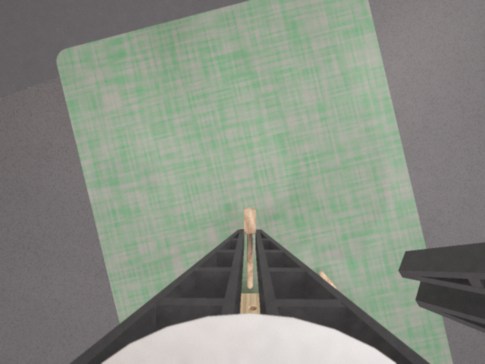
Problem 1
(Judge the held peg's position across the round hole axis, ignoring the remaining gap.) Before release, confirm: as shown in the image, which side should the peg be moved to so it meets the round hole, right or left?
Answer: Right

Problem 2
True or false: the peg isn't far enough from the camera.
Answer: False
